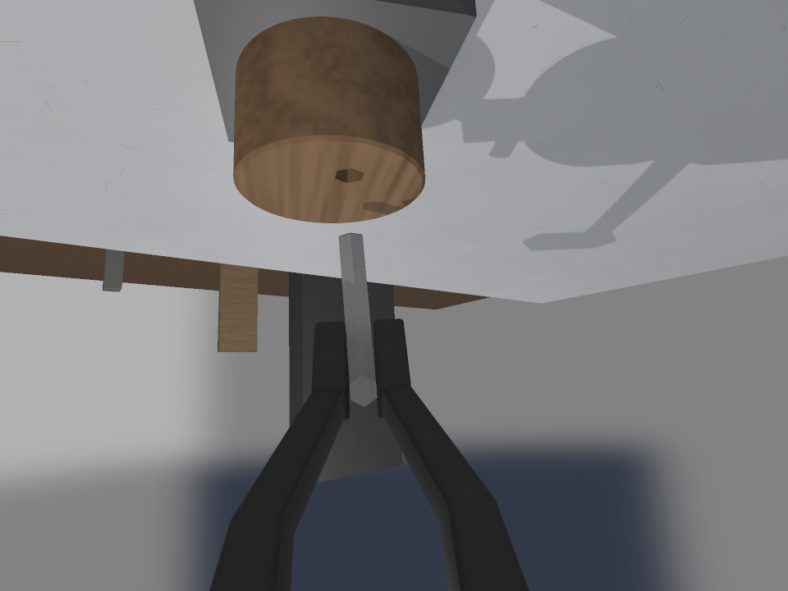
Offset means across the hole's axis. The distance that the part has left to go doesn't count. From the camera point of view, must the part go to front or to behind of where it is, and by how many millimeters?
To front, 15.9 mm
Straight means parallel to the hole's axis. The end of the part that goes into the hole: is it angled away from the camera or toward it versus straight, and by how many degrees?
Away from the camera, 2.2°
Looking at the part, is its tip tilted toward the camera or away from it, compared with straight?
away
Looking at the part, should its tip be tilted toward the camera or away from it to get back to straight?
toward
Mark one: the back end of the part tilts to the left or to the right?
right
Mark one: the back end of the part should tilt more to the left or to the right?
left
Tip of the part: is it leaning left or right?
Left.
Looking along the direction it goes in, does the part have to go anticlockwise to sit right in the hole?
No
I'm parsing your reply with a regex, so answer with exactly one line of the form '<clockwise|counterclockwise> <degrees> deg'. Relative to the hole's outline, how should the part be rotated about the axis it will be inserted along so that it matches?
clockwise 10.1 deg
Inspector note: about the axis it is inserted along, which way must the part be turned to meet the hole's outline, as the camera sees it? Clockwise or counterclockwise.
clockwise
